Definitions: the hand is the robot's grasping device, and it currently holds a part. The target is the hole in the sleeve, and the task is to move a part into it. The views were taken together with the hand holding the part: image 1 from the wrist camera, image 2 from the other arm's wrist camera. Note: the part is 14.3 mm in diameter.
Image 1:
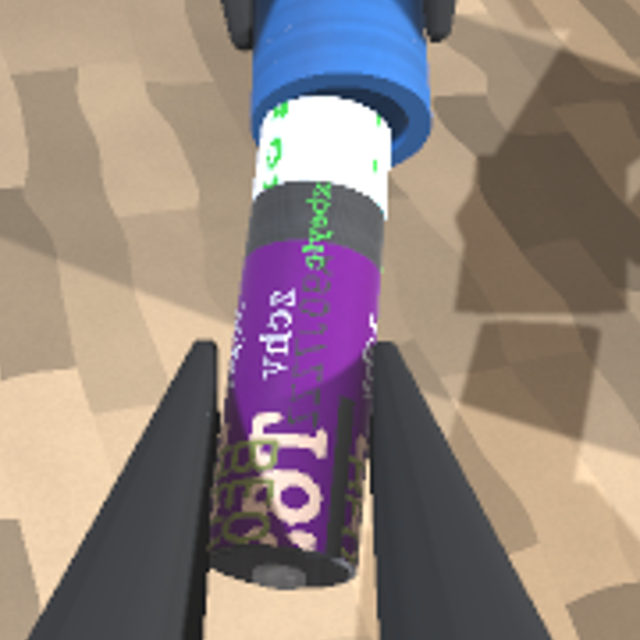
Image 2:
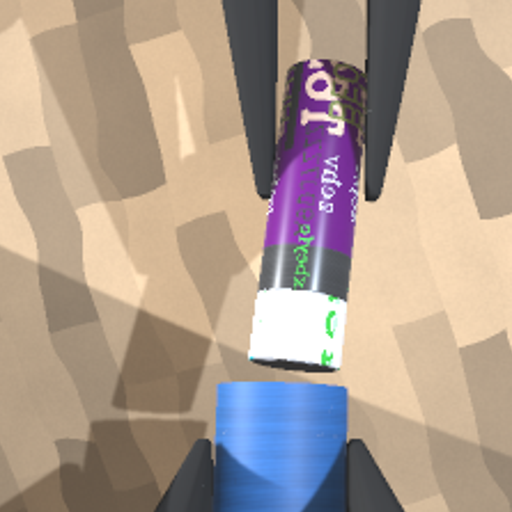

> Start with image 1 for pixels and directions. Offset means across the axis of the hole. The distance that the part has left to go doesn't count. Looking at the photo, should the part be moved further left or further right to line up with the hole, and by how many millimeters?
Further right, 1.7 mm

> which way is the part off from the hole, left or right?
left

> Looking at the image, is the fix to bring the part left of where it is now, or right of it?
The fix is to bring it right.

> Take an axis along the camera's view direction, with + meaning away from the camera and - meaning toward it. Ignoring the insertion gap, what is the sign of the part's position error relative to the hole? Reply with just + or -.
-

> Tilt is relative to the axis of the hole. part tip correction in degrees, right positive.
-5

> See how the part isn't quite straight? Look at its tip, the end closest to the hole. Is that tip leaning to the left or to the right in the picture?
Right
